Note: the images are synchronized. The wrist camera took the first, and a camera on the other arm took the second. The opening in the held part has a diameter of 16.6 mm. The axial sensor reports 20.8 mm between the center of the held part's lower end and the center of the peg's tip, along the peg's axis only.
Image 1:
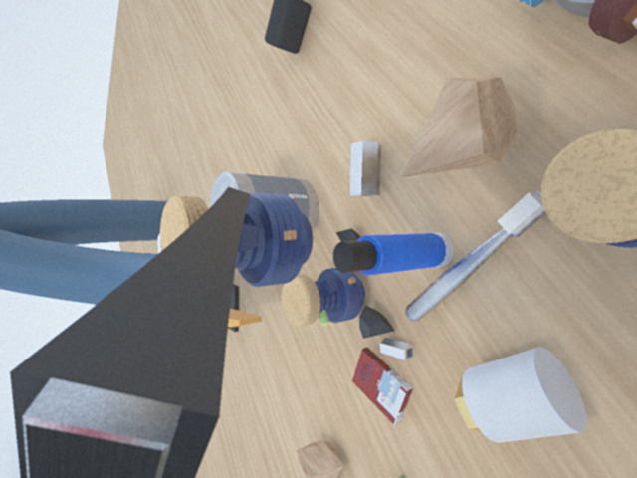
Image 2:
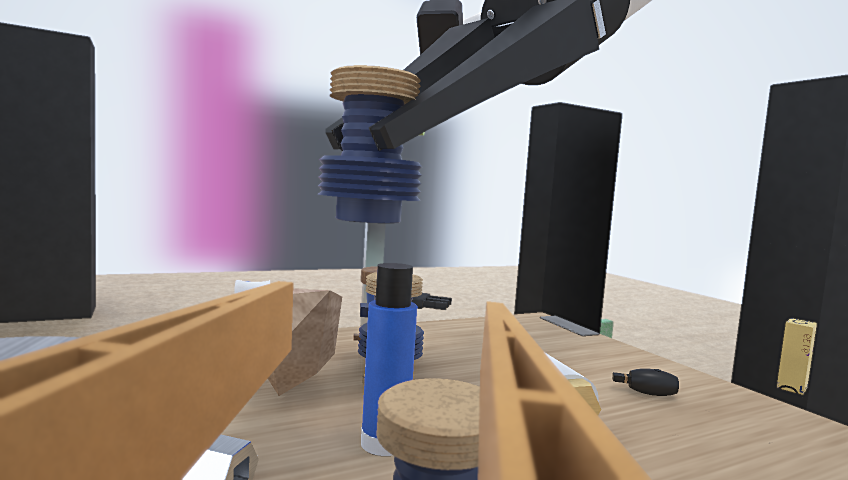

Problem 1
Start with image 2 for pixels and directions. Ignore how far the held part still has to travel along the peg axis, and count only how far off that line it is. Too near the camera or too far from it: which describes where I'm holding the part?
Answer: Too near the camera.

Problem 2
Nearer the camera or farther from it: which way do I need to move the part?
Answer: Farther from it.

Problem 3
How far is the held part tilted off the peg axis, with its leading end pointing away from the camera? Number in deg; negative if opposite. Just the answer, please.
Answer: 0.0
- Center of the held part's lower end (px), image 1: (296, 238)
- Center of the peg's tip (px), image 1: (342, 257)
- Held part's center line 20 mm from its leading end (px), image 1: (262, 239)
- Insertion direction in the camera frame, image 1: [0.79, -0.03, 0.62]
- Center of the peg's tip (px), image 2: (395, 265)
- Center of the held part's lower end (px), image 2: (368, 220)
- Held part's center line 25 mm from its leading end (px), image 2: (371, 162)
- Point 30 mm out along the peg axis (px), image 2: (399, 200)
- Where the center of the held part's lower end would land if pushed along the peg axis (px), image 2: (365, 267)
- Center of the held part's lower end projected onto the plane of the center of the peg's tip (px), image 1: (327, 237)
